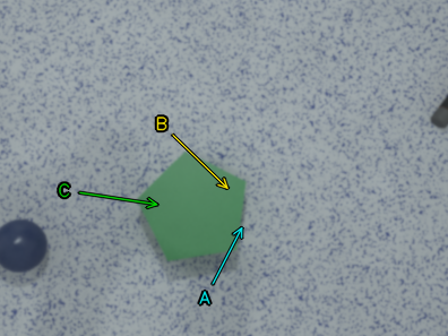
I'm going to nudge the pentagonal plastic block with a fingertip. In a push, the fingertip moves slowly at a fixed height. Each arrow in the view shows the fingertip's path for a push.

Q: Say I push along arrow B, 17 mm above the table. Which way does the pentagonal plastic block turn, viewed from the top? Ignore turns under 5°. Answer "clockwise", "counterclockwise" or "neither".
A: clockwise
